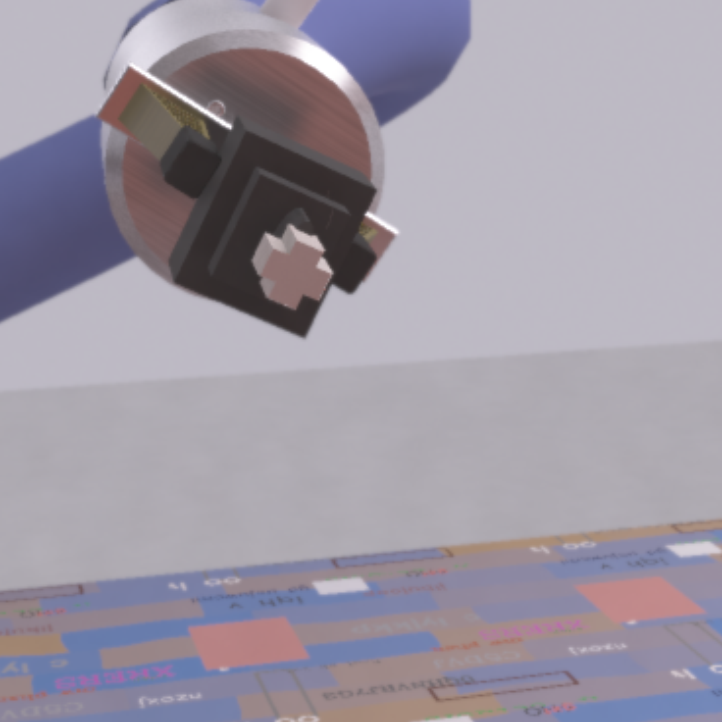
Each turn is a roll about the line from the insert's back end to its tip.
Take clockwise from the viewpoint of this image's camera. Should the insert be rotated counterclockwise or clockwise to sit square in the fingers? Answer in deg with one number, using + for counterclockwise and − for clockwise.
-8
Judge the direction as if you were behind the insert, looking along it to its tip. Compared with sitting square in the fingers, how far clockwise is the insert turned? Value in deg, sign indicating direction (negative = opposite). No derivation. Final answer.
8
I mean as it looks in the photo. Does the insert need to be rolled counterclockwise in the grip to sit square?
No
